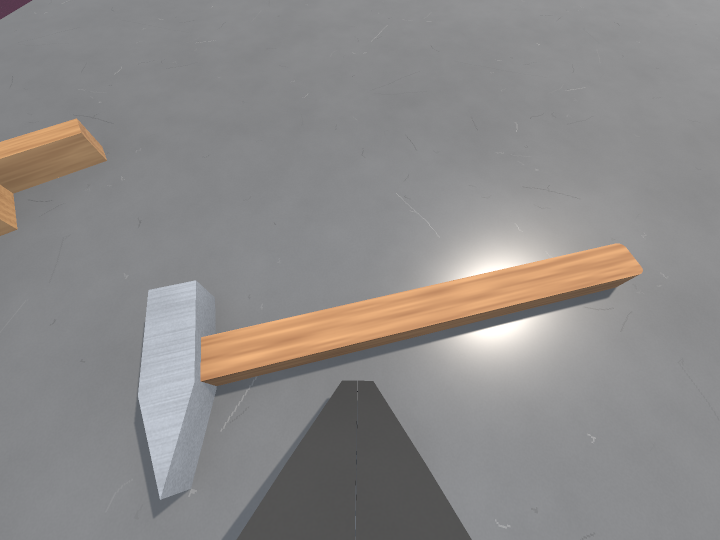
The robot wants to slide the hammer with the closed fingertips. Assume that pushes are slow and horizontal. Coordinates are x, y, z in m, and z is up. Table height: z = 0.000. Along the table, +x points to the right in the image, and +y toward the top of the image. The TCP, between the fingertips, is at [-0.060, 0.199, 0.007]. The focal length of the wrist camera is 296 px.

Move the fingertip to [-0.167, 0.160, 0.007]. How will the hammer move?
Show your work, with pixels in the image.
The push goes from [357, 395] to [51, 514].
In the image, it goes mostly left.
The center of mass is at [222, 352].
The push's line passes below the center of mass.
Pushing left, below the center of mass, turns it clockwise.
Answer: It slides, and turns clockwise by about 35° (seen from above).
